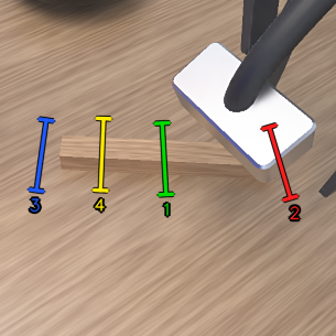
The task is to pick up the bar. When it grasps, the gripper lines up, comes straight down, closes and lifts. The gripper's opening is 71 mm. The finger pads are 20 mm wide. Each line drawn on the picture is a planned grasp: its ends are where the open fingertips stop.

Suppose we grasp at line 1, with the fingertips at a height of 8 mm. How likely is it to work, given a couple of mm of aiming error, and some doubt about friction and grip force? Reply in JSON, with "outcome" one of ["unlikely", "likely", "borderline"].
{"outcome": "likely"}
